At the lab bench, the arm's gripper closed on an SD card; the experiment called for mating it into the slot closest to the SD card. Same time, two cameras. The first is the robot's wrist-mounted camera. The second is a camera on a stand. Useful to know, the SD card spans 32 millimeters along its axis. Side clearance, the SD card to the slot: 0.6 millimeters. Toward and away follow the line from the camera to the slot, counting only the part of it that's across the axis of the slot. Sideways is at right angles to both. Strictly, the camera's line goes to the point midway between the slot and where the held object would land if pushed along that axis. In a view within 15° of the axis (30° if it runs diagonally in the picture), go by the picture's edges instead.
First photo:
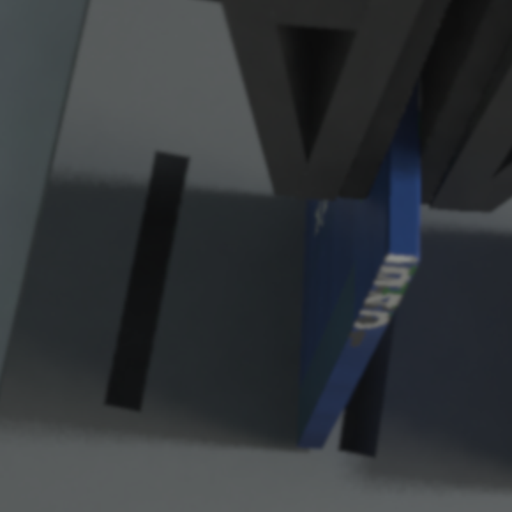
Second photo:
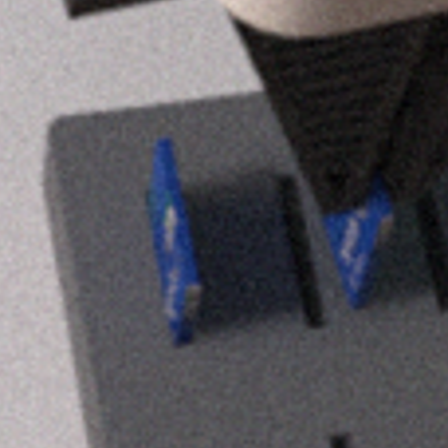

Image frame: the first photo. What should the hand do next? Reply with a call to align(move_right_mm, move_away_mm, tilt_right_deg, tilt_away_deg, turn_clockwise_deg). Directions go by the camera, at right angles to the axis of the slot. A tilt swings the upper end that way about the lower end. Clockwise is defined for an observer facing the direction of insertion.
align(4.7, 2.7, 1, -1, 6)
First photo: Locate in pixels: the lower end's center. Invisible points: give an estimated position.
[313, 320]
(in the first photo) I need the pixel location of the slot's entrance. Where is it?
[376, 320]
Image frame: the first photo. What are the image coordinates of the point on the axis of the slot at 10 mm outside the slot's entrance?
[406, 266]
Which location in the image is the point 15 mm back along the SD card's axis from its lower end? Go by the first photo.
[350, 230]
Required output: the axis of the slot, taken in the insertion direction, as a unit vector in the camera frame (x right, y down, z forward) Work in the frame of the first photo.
[0.00, 0.31, 0.95]
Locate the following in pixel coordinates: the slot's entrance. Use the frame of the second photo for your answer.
[301, 251]
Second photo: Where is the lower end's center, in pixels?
[334, 237]
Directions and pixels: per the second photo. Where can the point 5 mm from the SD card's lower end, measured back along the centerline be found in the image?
[338, 223]
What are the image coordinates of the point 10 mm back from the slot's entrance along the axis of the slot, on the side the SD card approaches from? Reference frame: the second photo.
[307, 221]
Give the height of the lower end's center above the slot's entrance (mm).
0.4 mm
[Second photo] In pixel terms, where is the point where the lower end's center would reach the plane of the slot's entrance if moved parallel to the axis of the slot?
[334, 238]
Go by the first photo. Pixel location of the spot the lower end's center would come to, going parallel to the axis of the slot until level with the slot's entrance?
[312, 322]
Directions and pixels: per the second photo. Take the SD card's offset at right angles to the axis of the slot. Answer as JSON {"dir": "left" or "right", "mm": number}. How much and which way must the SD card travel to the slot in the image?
{"dir": "left", "mm": 4.4}
